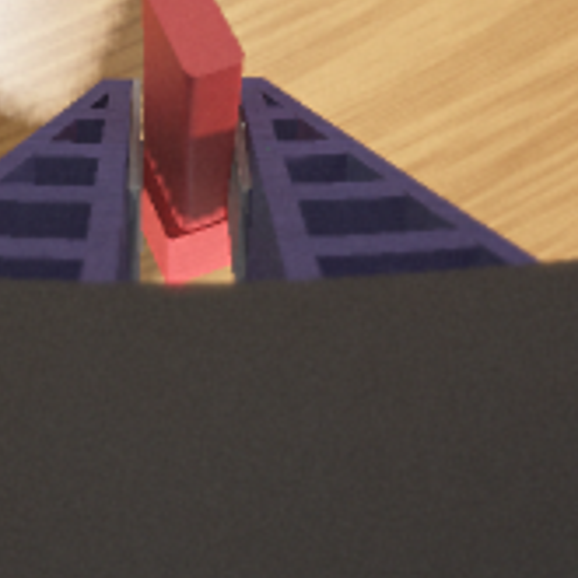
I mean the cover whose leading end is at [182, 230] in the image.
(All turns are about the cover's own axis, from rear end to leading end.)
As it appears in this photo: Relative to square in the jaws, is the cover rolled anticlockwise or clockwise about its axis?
Anticlockwise
